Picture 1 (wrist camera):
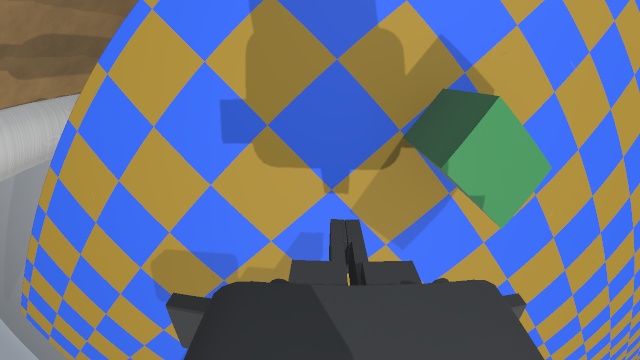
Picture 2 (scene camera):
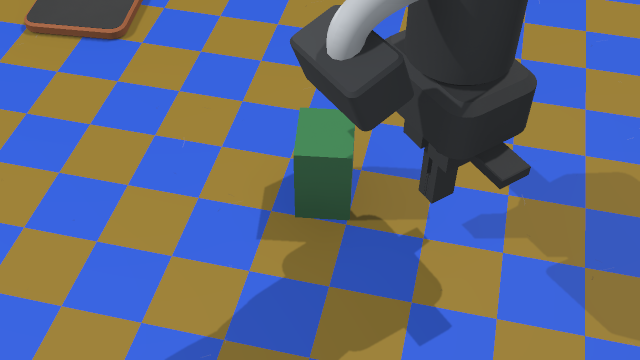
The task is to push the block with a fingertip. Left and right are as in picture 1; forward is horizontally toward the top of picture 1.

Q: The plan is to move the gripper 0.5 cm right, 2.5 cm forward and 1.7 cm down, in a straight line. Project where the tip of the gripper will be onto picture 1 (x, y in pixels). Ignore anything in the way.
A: (355, 162)

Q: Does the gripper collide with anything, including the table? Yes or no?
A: No
